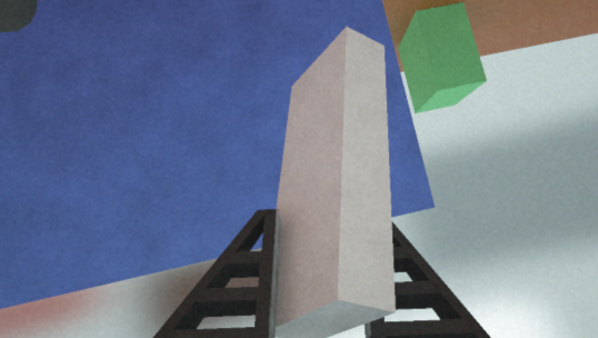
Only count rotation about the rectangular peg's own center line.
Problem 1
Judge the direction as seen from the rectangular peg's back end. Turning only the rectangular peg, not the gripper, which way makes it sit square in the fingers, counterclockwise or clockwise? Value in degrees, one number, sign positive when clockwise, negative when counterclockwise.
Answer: -31.5

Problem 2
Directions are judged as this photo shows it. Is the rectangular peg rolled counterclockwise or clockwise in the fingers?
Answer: Clockwise

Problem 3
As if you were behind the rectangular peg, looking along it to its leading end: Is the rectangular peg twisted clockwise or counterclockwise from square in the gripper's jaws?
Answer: Clockwise

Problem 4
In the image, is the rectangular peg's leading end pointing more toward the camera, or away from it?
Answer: Away

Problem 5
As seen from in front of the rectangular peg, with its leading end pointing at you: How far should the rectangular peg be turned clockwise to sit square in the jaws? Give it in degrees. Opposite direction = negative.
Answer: 31.5
